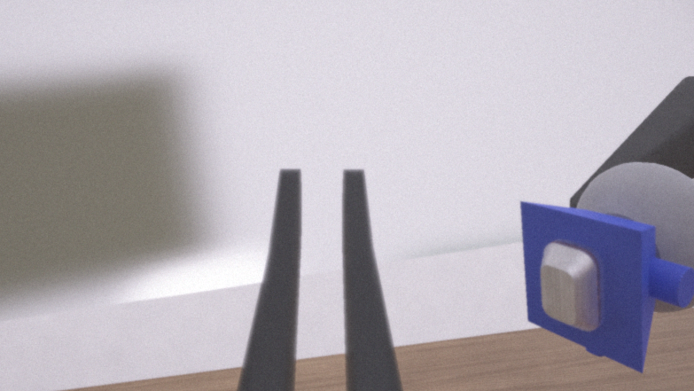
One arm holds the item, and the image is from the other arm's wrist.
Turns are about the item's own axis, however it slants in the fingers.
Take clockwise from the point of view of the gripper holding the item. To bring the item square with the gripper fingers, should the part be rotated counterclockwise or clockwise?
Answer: Counterclockwise
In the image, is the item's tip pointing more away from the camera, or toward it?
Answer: Toward
